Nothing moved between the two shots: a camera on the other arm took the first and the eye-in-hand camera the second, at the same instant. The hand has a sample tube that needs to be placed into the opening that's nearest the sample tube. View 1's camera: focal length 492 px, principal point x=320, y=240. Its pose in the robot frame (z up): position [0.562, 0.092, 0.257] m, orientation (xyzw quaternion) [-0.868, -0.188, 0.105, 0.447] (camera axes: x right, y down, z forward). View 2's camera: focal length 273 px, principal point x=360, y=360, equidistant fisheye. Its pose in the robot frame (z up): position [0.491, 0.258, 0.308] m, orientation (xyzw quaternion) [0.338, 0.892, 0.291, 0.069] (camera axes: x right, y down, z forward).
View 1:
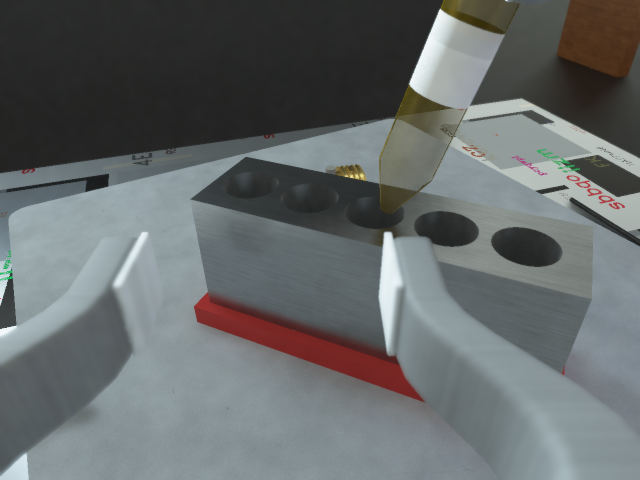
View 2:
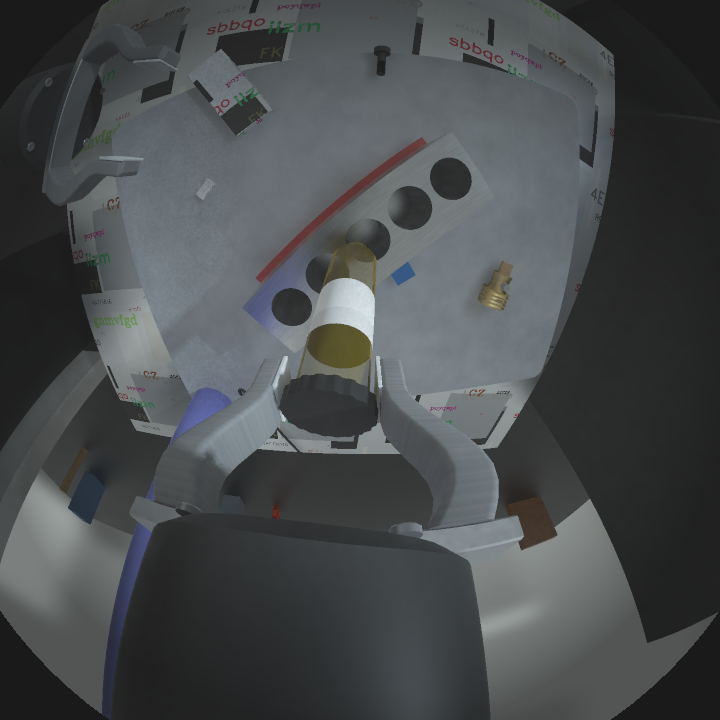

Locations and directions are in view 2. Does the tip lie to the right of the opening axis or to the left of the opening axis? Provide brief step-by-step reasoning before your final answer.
Tip at x=357, y=245, opening at x=367, y=240
Gap along the axis ≈ 4.8 mm
Pushed straight in, it lands at x=356, y=244
Its miss has a component of 11.2 px to the left
Scale that way ≈ 1.5 px/mm
Offset = 11.2 / 1.5 = 7.5 mm
=> left
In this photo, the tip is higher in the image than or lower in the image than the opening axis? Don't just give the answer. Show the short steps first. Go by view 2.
Tip at x=357, y=245, opening at x=367, y=240
Gap along the axis ≈ 4.8 mm
Pushed straight in, it lands at x=356, y=244
Its miss has a component of 3.4 px toward the bottom of the picture
Scale that way ≈ 1.44 px/mm
Offset = 3.4 / 1.44 = 2.4 mm
=> lower
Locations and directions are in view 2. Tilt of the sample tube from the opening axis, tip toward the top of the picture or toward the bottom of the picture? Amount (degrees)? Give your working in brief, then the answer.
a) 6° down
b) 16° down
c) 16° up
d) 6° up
Tip at x=357, y=245
50 mm back along its center line: x=349, y=289
If it were straight, that would be at x=363, y=264
The difference has a component of 25.8 px toward the bottom of the picture
At about 1.92 px/mm, that's 25.8 / 1.92 = 13.4 mm
Its tail end leans asin(13.4 / 50) = 16° that way, so its tip points toward the top of the picture
=> c
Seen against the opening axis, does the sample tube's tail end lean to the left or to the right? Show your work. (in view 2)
Tip at x=357, y=245
50 mm back along its center line: x=349, y=289
If it were straight, that would be at x=363, y=264
The difference has a component of 14.6 px to the left
At about 2.04 px/mm, that's 14.6 / 2.04 = 7.2 mm
Its tail end leans asin(7.2 / 50) = 8° that way, so its tip points to the right
=> left
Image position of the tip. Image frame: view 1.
x=386, y=209
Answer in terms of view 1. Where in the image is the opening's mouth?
x=374, y=212
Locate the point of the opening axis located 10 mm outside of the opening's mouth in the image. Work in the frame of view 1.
x=375, y=194
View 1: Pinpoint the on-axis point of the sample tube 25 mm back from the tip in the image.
x=406, y=166
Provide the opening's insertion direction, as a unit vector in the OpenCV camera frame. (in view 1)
[0.02, 0.82, 0.58]
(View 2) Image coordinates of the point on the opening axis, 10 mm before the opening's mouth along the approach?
x=369, y=243
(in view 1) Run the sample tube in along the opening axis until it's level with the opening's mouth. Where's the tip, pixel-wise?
x=386, y=218
